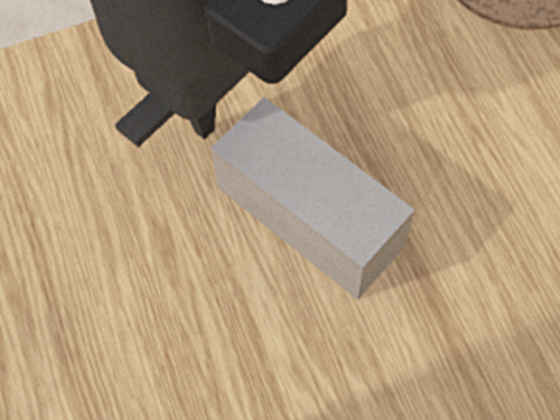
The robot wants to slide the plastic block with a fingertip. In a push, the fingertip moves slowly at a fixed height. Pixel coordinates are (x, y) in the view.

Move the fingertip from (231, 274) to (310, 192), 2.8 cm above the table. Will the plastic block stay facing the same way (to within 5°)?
Yes
